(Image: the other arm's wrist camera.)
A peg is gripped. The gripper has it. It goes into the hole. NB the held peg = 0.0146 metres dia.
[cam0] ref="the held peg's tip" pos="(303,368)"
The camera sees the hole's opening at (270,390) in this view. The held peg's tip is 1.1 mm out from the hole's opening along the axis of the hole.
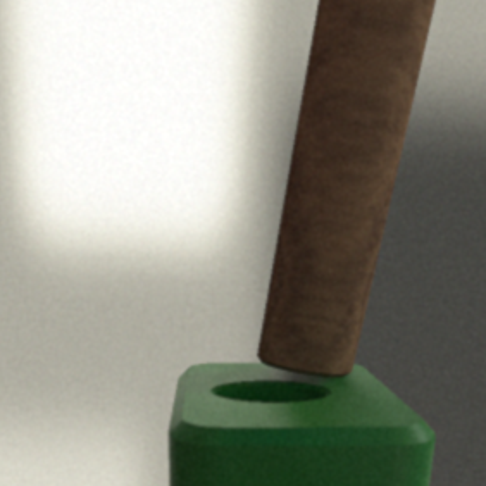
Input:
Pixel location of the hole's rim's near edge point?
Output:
(268,402)

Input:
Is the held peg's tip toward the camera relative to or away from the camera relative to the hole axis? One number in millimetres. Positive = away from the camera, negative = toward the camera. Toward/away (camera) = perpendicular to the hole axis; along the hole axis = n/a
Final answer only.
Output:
+12.9

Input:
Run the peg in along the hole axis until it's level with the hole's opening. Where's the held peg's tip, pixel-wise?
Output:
(302,375)

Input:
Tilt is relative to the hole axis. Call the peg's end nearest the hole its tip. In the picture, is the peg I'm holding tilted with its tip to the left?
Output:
Yes

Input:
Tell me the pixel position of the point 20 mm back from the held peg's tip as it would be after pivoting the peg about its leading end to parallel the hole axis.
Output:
(311,222)

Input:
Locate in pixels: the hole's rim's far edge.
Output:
(272,380)
